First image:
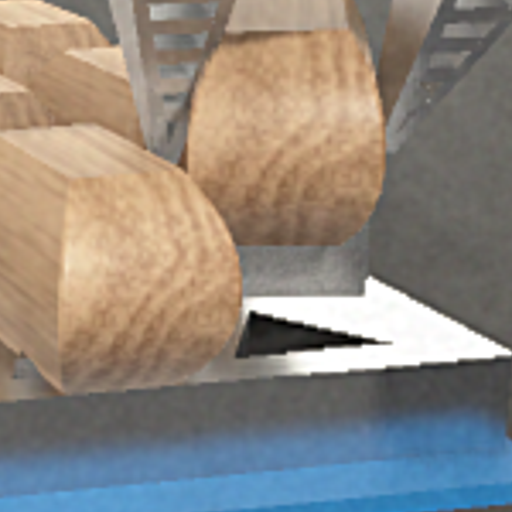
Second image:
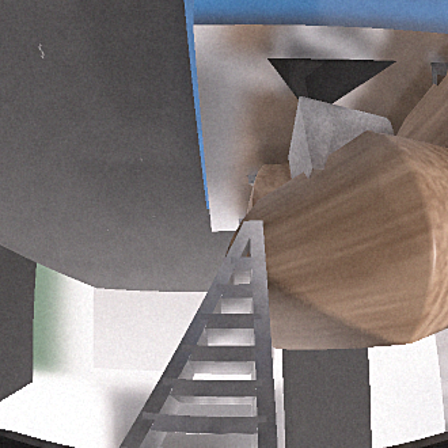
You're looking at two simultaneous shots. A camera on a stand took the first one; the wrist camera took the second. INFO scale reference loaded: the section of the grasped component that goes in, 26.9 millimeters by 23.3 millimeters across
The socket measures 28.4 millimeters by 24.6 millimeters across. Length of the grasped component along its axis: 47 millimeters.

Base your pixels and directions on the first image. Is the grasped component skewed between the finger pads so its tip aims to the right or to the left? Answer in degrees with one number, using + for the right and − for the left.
5
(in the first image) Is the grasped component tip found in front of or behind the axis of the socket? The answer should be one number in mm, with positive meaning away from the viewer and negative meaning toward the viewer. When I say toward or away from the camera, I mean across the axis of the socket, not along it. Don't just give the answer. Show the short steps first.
The first image: tip at [279, 283], socket at [293, 336]
The second image: tip at [325, 124], socket at [326, 81]
Let g be the gap along the axis, d the offset away from the first image's camera, and s the offset to the right in the first image
s ≈ -2.8 mm
In the first image it looks 8.7 mm out along the axis: 0.96 g + 0.3 d = 8.7
In the second image it looks -1.9 mm across the axis (right is positive): -0.73 d - 0.68 s = -1.9
Solving: g = 7.4 mm, d = 5.2 mm
=> 5.2
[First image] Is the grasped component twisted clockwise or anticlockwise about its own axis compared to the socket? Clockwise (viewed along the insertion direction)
Clockwise
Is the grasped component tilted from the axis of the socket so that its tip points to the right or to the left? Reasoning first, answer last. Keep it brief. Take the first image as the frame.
Tip at [279, 283]
30 mm back along its center line: [283, 108]
If it were straight, that would be at [288, 106]
The difference has a component of 5.5 px to the left
At about 6.49 px/mm, that's 5.5 / 6.49 = 0.8 mm
Its back end leans asin(0.8 / 30) = 2° that way, so its tip points to the right
=> Right
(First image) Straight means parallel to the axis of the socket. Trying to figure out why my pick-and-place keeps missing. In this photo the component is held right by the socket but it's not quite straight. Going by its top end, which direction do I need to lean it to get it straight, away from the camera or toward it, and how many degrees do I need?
Away from the camera, 3°
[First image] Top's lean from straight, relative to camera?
3° toward the camera.
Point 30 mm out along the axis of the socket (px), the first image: [303, 158]
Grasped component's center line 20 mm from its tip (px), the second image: [343, 210]
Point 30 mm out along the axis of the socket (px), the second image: [348, 216]
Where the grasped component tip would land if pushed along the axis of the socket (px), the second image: [321, 95]
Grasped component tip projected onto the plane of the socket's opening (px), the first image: [276, 326]
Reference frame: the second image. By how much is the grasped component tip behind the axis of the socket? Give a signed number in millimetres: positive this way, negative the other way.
5.6
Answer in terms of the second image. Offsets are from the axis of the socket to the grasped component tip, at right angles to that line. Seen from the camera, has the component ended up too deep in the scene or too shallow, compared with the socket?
Too deep
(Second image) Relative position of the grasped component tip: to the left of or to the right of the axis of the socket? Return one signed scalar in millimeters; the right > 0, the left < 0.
-1.8
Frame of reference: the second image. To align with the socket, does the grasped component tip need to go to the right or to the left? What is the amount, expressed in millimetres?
Right, 1.8 mm
